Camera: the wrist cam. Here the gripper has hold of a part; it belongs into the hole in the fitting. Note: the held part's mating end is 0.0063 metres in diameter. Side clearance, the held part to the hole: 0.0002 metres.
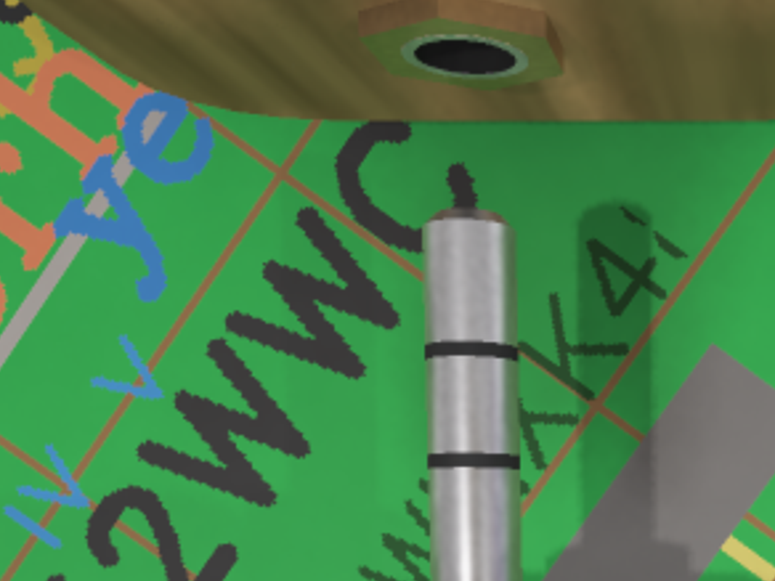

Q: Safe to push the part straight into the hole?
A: Yes. It's lined up and straight, so guide it straight in.
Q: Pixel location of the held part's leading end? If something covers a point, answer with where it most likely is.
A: [469, 215]
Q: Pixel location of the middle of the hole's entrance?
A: [465, 57]
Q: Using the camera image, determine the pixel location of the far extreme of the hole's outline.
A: [466, 73]
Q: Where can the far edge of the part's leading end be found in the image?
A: [469, 222]
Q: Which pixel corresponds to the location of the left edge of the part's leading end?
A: [436, 213]
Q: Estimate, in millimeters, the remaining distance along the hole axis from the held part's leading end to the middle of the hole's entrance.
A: 10.6 mm
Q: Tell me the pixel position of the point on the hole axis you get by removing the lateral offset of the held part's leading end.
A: [469, 215]
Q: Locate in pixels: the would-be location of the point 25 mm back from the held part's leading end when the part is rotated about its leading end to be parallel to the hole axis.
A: [476, 576]
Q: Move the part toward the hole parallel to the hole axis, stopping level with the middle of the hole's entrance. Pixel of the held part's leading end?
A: [465, 57]
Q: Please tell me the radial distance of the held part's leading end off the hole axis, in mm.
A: 0.0 mm
